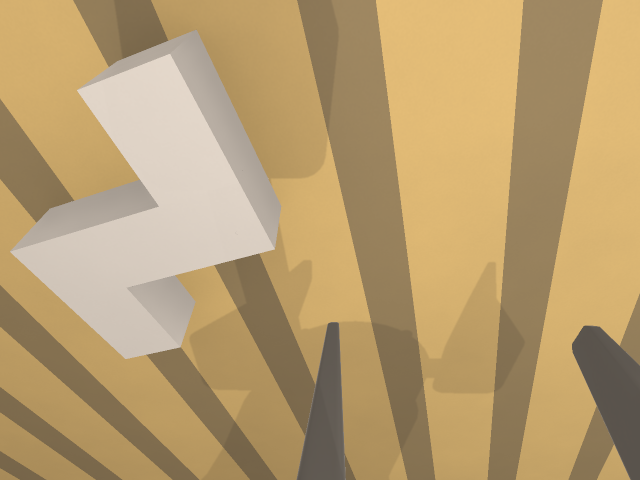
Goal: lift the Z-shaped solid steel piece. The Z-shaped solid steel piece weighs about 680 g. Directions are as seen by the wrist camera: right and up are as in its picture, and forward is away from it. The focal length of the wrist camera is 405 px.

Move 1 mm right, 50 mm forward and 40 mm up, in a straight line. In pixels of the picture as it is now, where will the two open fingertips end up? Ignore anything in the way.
[334, 198] and [497, 200]

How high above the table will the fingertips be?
-13 mm

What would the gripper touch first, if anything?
The table

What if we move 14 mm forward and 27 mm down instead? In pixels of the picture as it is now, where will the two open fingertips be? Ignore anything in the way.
[336, 412] and [548, 415]

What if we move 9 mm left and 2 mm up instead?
[302, 326] and [541, 329]

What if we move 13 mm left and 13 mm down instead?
[287, 381] and [526, 384]

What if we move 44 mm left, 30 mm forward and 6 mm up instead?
[202, 295] and [389, 297]

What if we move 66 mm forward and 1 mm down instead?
[331, 299] and [478, 301]

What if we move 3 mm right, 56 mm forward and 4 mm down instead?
[340, 309] and [497, 311]

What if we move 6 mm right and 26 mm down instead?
[361, 432] and [600, 435]
